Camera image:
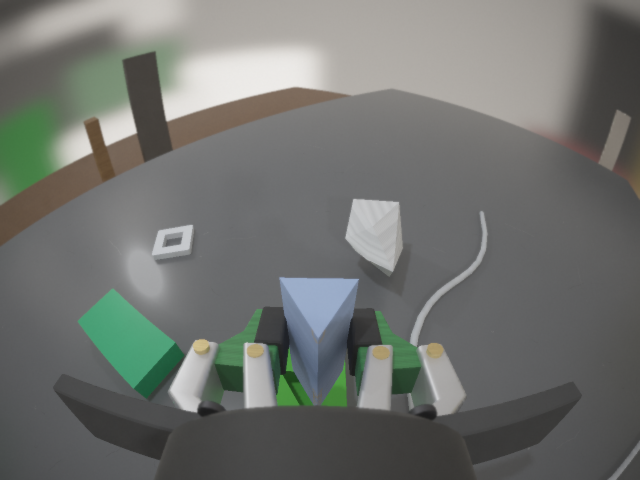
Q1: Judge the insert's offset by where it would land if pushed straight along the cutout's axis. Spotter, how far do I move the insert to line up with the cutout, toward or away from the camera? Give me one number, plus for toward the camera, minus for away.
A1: -7.0 mm
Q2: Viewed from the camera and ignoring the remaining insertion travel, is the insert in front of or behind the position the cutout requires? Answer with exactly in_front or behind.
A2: in_front
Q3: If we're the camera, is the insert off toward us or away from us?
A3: toward us
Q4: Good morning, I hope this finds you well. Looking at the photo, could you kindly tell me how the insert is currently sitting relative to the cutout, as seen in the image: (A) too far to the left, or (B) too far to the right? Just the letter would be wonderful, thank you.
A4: B
